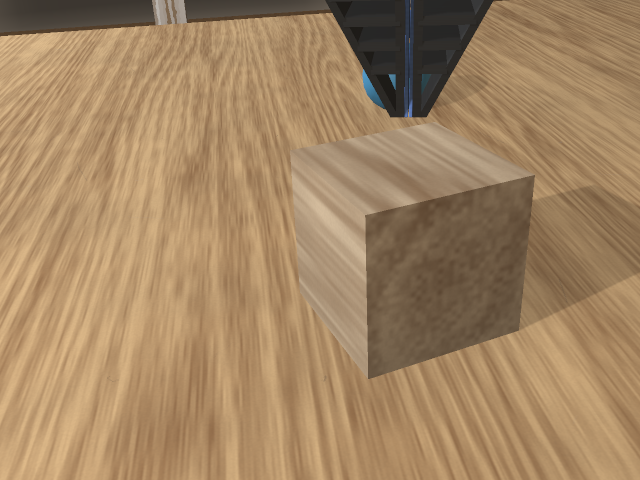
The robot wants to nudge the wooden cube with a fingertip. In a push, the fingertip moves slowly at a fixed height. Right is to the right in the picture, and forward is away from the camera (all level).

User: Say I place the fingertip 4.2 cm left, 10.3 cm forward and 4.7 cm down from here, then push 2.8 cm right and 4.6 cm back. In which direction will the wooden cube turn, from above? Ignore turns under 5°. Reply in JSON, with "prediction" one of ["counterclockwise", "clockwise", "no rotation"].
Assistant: {"prediction": "counterclockwise"}
